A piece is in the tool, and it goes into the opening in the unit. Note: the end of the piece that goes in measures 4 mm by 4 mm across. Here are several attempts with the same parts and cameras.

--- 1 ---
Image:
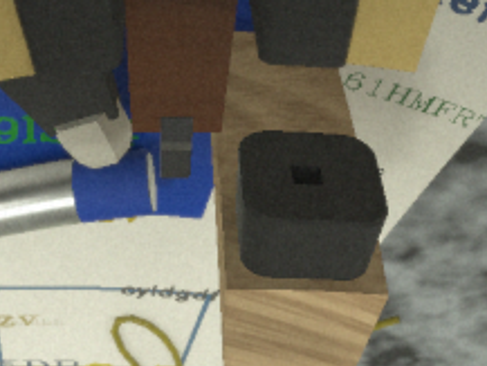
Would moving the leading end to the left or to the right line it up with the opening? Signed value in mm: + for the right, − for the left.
18.1
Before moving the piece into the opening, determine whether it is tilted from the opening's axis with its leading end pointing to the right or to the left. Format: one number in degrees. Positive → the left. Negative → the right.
4

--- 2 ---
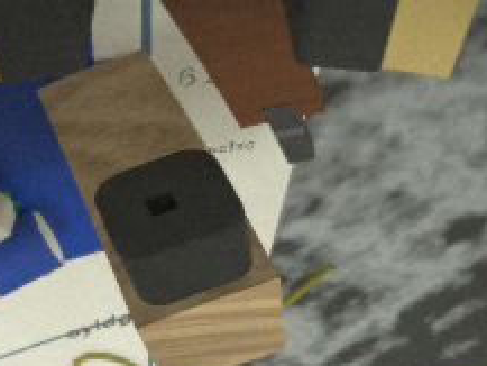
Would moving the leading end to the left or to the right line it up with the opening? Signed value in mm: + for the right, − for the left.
-21.0
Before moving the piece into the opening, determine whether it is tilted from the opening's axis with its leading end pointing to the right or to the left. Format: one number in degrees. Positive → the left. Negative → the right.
-13

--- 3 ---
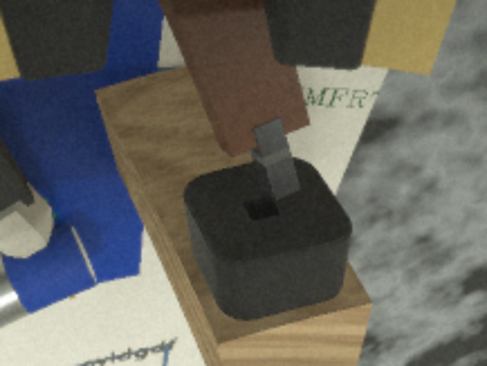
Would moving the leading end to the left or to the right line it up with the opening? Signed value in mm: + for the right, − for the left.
-2.7
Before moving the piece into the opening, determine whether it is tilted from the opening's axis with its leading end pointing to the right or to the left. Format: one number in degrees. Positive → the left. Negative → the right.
-12

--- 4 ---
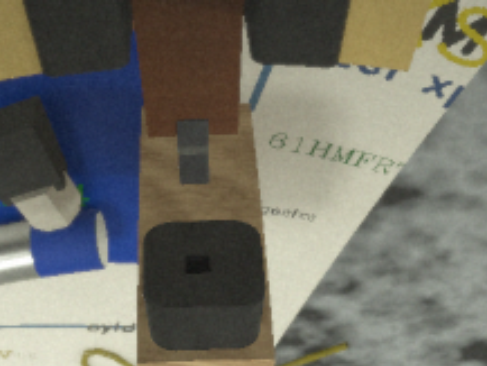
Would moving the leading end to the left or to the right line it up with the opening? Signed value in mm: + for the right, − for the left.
0.0
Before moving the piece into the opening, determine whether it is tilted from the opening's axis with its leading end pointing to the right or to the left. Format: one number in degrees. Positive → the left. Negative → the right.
0
